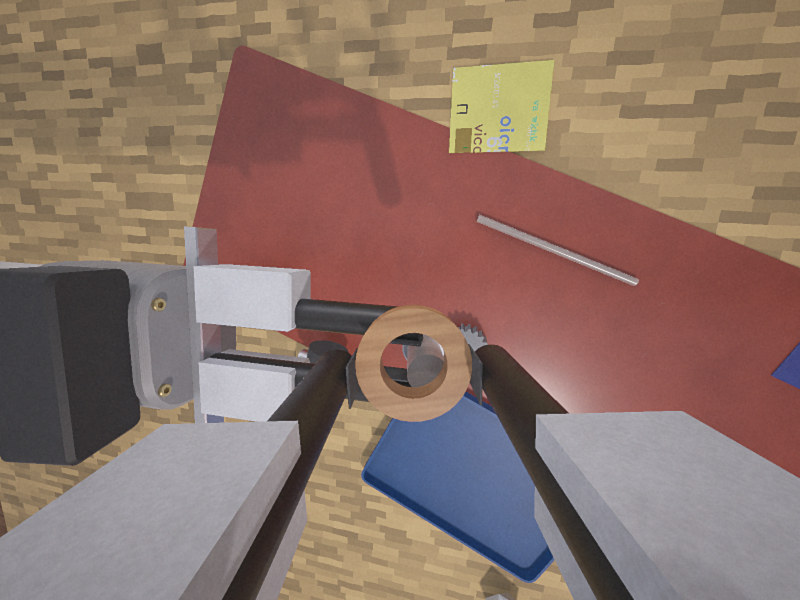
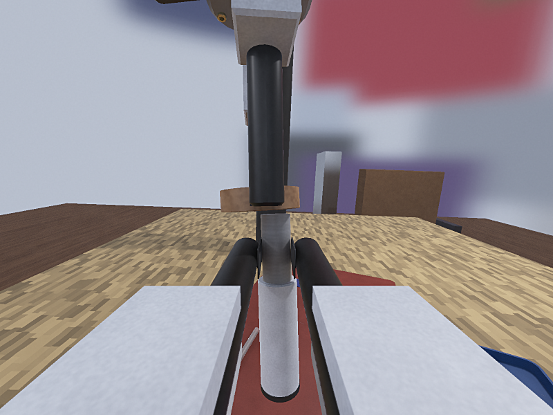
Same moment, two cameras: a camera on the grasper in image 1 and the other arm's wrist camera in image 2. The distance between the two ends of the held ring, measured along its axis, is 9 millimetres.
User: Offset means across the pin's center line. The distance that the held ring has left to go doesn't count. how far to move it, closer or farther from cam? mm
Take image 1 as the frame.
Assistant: farther, 7 mm
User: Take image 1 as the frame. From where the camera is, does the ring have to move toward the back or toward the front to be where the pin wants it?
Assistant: back
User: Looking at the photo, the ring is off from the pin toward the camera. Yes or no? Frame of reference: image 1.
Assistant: Yes
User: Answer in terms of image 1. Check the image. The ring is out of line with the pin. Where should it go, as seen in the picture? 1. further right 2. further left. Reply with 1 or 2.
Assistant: 1
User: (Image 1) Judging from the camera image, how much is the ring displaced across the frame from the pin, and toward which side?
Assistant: 4 mm toward the left
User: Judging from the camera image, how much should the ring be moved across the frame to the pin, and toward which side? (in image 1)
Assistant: 4 mm toward the right
